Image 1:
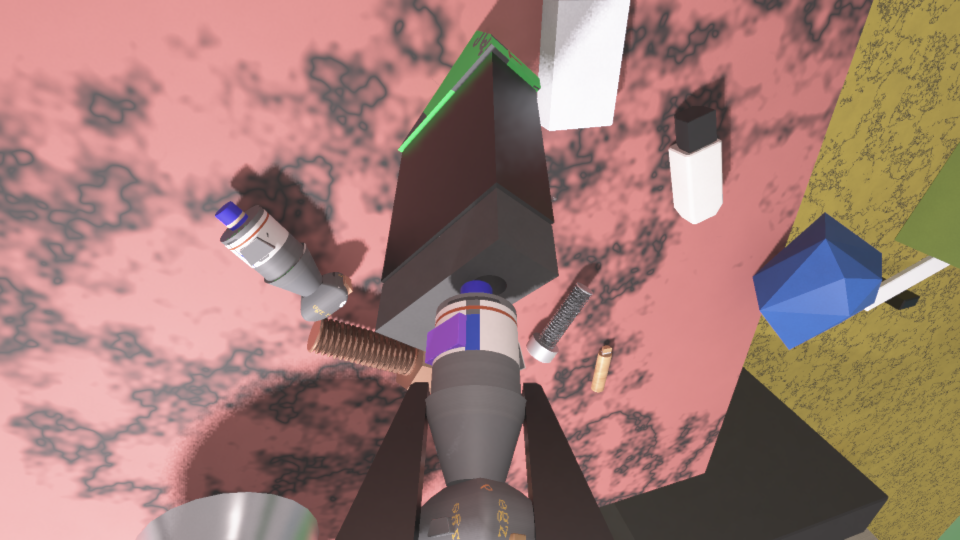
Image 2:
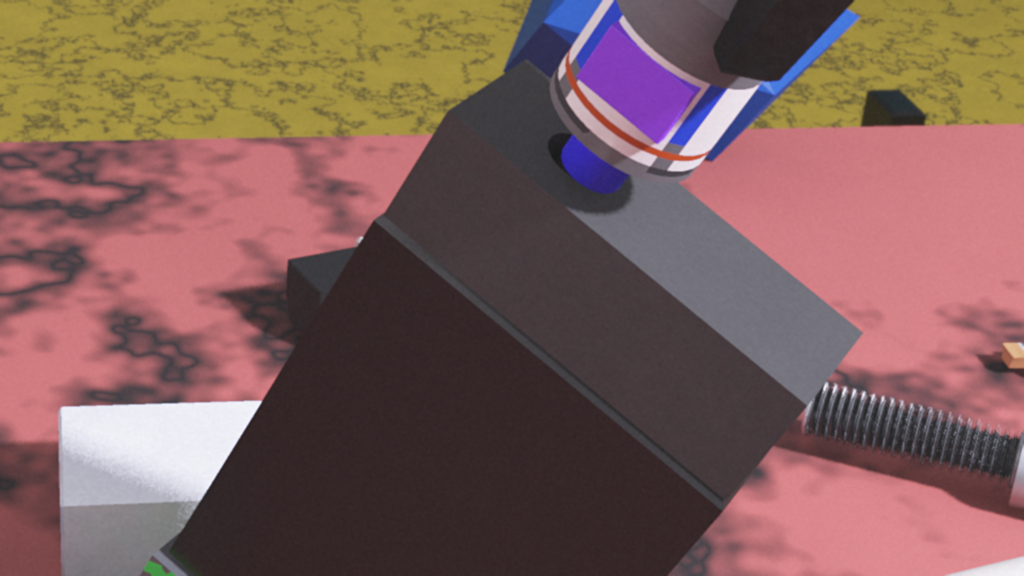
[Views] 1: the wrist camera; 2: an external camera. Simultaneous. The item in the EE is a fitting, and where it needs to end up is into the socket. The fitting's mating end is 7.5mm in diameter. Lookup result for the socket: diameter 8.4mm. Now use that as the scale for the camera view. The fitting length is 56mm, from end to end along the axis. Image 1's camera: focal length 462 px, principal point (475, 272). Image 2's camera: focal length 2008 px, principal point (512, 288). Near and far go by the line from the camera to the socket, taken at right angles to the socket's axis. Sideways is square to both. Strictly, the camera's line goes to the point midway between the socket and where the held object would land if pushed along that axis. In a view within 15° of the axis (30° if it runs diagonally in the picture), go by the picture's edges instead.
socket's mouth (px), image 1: (489, 286)
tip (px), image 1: (476, 289)
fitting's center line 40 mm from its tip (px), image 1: (475, 469)
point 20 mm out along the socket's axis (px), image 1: (490, 363)
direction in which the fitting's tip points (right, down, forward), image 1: [0.01, -0.79, 0.61]
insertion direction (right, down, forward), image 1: [0.00, -0.78, 0.62]
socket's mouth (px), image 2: (581, 159)
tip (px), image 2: (590, 170)
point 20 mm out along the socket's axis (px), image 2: (675, 23)
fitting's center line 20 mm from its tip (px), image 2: (688, 32)
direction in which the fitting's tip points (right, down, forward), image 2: [-0.48, 0.67, 0.57]
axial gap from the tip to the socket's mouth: 1.2 mm
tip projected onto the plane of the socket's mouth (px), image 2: (584, 177)
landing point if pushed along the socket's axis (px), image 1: (476, 285)
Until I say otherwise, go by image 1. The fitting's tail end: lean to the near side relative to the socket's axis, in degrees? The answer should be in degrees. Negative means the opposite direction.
-0.8
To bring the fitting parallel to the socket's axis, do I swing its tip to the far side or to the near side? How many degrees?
far side, 0.8 deg
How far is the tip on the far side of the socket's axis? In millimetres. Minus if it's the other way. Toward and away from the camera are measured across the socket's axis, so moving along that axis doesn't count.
-0.3
